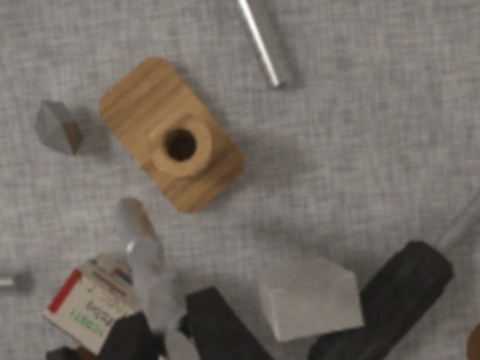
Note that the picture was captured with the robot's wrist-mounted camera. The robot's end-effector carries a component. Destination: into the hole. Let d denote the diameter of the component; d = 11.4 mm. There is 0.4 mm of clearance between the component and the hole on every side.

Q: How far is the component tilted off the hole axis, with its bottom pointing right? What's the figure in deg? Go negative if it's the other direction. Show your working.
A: Bottom at (129, 212)
50 mm back along its center line: (143, 249)
If it were straight, that would be at (111, 216)
The difference has a component of 30.5 px right
At about 3.36 px/mm, that's 30.5 / 3.36 = 9.1 mm
Its tail end leans asin(9.1 / 50) = 10° that way, so its bottom points left
=> -10

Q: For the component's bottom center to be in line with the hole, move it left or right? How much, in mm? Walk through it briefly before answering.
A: Bottom at (129, 212), hole at (180, 144)
Gap along the axis ≈ 9.1 mm
Pushed straight in, it lands at (131, 211)
Its miss has a component of 48.9 px left
Scale that way ≈ 2.66 px/mm
Offset = 48.9 / 2.66 = 18.4 mm
=> right, 18.4 mm

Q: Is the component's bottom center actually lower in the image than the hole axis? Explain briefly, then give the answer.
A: Bottom at (129, 212), hole at (180, 144)
Gap along the axis ≈ 9.1 mm
Pushed straight in, it lands at (131, 211)
Its miss has a component of 66.7 px down in the image
Scale that way ≈ 2.69 px/mm
Offset = 66.7 / 2.69 = 24.8 mm
=> yes

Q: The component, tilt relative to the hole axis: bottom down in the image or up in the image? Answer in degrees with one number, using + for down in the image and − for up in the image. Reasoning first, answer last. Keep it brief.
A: Bottom at (129, 212)
50 mm back along its center line: (143, 249)
If it were straight, that would be at (111, 216)
The difference has a component of 33.2 px down in the image
At about 3.38 px/mm, that's 33.2 / 3.38 = 9.8 mm
Its tail end leans asin(9.8 / 50) = 11° that way, so its bottom points up in the image
=> -11

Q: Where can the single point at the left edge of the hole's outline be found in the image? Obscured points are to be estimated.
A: (164, 144)

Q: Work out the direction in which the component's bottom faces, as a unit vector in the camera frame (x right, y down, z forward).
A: [-0.15, -0.31, 0.94]
